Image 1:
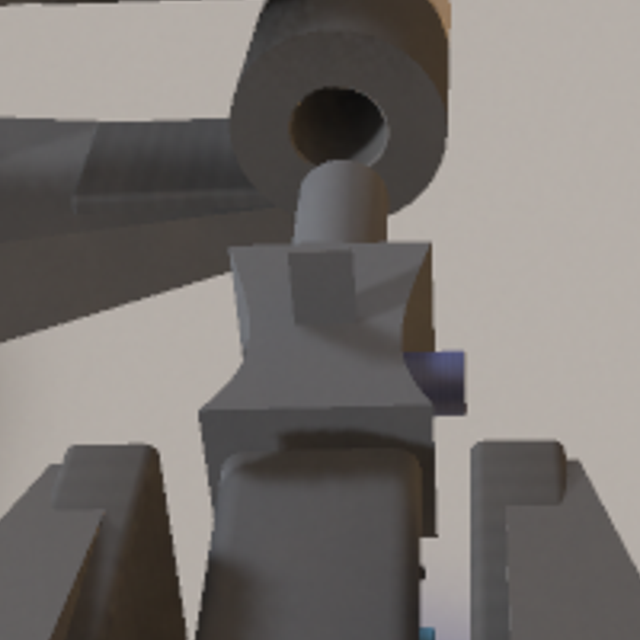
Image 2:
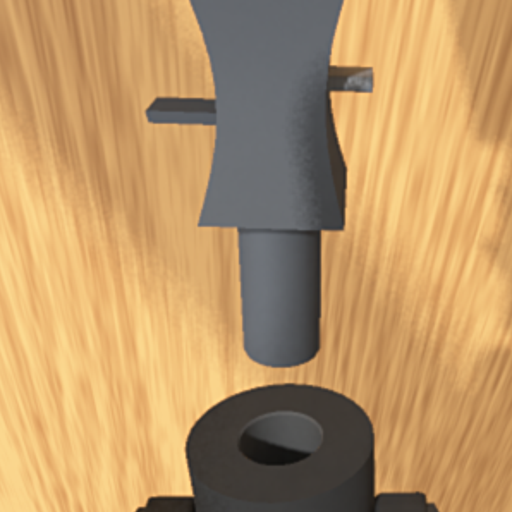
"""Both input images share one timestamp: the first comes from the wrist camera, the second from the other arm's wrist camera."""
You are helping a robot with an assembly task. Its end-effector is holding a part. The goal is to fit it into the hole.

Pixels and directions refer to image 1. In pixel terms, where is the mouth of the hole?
(338, 131)
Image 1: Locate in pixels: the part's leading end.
(344, 195)
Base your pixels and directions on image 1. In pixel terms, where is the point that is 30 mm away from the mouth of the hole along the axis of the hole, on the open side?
(313, 283)
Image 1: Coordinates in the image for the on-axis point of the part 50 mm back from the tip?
(313, 571)
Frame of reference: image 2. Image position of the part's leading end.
(282, 348)
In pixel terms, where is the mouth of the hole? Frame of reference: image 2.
(280, 437)
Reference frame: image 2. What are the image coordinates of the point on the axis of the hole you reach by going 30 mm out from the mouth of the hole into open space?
(255, 207)
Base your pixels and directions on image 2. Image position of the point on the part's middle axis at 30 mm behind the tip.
(276, 79)
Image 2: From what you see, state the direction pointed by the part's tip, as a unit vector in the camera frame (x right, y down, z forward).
[-0.03, 0.84, 0.55]
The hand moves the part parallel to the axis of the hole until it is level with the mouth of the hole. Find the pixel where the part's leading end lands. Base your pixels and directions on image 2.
(290, 430)
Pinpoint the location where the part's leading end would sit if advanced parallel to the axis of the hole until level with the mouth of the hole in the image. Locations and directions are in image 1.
(352, 140)
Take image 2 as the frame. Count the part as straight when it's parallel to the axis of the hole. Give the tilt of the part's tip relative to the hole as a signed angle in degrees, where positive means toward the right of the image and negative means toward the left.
-4°
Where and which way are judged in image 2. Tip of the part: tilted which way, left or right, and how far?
4° to the left
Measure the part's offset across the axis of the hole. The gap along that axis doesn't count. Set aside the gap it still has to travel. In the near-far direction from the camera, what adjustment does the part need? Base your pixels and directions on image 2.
Move it nearer the camera.
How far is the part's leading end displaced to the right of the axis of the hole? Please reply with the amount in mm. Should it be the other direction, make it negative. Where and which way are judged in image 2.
1.3
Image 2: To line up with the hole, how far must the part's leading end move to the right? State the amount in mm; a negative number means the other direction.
-1.3
